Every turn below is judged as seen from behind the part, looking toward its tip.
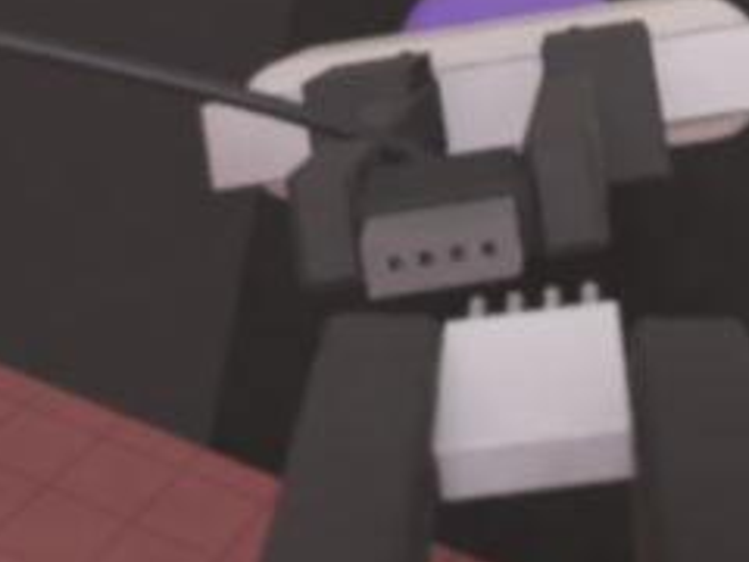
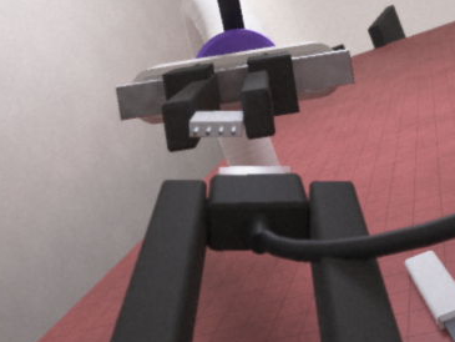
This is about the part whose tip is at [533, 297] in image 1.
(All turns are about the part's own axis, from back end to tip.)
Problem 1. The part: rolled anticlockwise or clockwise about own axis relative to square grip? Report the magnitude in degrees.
8° anticlockwise
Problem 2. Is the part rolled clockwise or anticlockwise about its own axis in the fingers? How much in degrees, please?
8° anticlockwise
